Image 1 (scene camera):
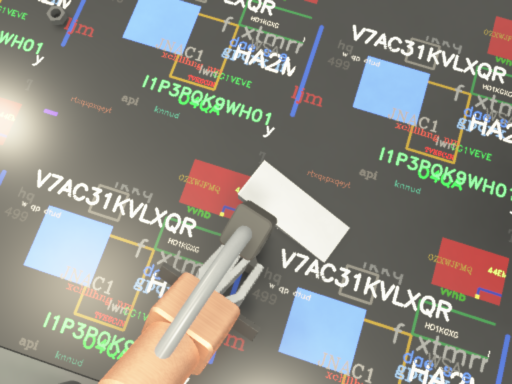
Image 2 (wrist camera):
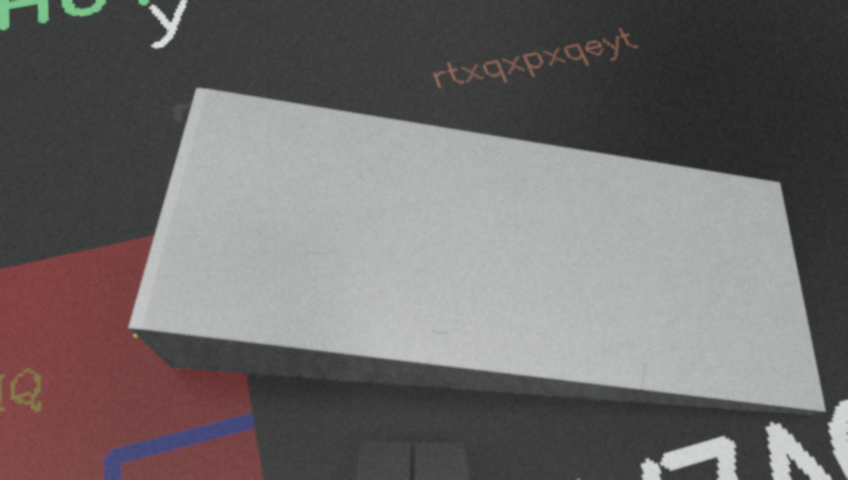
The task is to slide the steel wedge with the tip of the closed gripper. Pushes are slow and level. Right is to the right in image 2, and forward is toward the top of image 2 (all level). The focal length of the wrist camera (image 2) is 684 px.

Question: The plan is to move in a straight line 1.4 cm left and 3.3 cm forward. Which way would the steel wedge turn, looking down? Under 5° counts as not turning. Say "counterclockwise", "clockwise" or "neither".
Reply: clockwise
